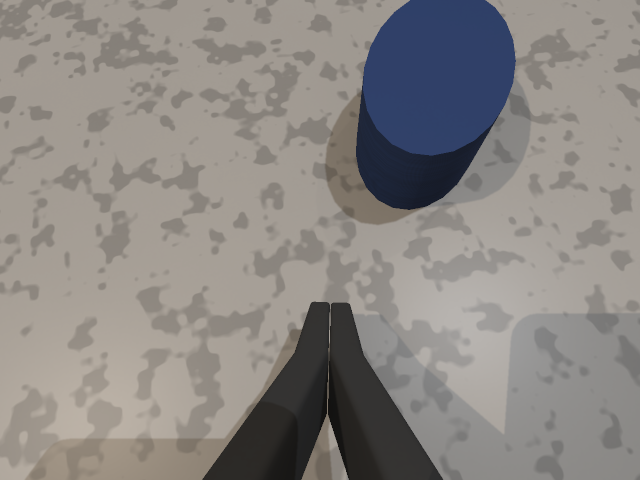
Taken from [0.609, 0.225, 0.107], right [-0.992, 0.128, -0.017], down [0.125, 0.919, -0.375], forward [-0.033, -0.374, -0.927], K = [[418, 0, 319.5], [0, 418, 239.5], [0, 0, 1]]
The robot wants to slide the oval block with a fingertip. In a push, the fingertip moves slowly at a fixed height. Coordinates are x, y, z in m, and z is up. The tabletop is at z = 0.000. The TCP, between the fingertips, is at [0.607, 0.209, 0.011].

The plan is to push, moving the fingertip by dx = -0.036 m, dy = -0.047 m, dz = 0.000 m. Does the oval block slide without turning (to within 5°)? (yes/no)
no
